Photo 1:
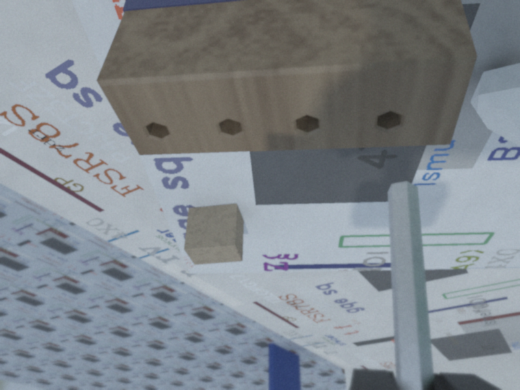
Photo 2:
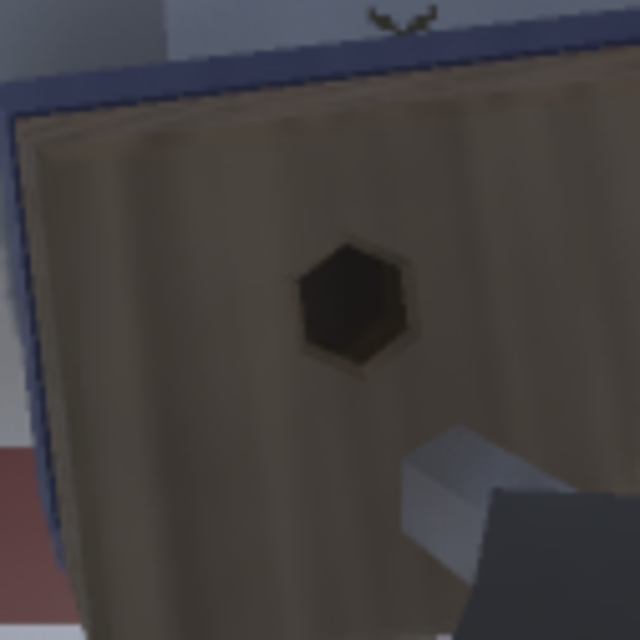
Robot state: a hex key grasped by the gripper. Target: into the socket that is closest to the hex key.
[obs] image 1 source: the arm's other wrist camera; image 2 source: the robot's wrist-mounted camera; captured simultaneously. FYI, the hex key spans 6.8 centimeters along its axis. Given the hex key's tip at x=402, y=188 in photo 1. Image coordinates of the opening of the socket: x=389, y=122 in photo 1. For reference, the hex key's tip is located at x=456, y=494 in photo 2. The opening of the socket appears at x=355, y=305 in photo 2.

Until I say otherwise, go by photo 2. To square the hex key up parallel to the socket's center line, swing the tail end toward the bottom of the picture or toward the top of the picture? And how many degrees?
1.7° down
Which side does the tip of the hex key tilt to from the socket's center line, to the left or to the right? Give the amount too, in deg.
2.1° left
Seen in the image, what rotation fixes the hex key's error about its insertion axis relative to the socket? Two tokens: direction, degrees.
anticlockwise 9.0
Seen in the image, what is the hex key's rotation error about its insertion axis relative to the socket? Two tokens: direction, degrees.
clockwise 9.0
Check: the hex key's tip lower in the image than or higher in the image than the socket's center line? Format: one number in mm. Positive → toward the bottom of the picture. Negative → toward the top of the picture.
+5.8
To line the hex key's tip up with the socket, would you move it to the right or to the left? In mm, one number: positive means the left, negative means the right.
+0.3
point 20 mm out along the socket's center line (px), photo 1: x=395, y=181
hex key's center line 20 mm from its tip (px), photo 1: x=407, y=268
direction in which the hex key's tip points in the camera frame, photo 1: [0.11, -0.84, 0.53]
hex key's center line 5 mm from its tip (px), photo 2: x=483, y=511
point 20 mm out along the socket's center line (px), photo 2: x=422, y=355
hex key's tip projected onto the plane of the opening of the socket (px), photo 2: x=362, y=406
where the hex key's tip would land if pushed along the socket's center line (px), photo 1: x=392, y=106
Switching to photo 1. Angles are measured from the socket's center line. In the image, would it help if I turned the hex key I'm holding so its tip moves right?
No
